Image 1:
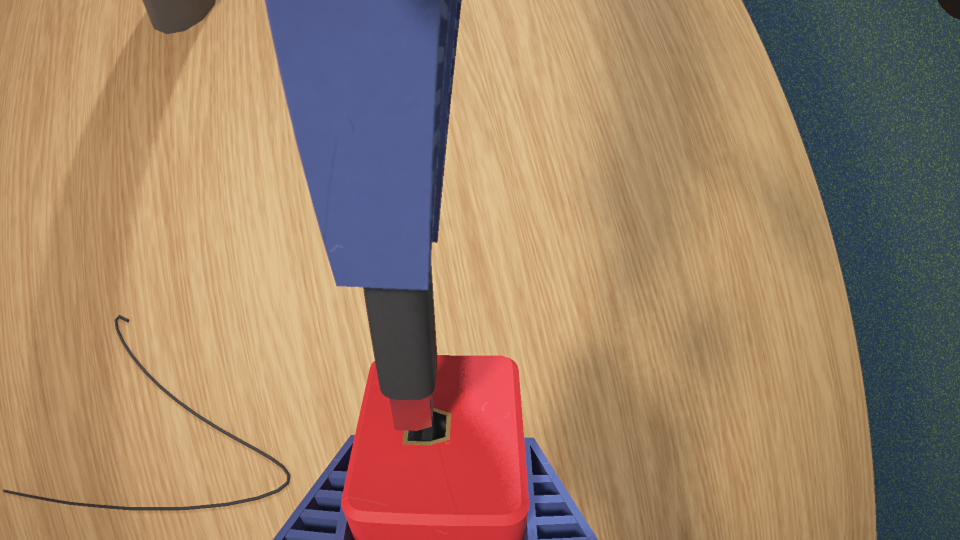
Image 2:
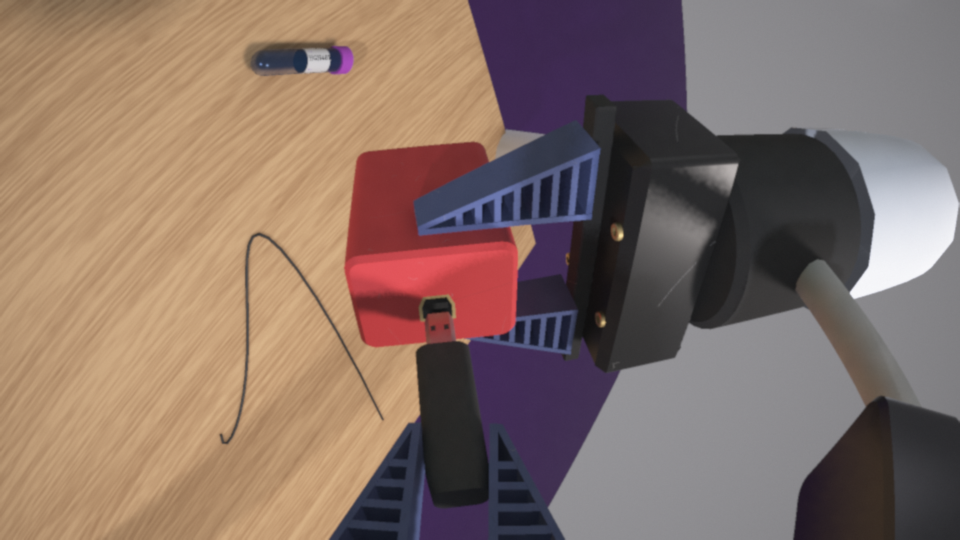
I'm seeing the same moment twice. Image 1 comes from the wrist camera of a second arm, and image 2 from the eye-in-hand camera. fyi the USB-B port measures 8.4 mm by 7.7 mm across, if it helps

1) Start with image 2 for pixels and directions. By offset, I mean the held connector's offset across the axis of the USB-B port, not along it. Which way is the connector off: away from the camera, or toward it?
away

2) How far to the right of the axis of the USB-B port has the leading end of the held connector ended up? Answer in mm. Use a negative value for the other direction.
0

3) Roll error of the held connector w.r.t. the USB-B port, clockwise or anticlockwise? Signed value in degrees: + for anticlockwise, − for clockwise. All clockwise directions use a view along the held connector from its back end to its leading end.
0

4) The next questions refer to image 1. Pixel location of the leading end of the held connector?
(414,416)

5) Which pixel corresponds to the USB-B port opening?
(427,425)

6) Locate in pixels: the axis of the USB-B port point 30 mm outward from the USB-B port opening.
(416,311)

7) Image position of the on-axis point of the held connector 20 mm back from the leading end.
(405,342)

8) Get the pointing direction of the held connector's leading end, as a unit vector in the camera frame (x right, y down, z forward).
[0.00, 0.84, 0.55]

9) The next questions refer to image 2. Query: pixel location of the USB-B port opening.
(437,308)

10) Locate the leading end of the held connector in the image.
(438,321)

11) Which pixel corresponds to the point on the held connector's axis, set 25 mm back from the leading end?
(447,393)

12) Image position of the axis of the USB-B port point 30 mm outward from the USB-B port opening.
(447,394)

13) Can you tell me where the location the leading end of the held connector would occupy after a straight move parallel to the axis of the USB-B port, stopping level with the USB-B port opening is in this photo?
(438,313)

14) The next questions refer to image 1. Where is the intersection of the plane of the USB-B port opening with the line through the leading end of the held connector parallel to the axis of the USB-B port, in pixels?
(416,426)

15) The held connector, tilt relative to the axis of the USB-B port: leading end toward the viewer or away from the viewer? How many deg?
0°
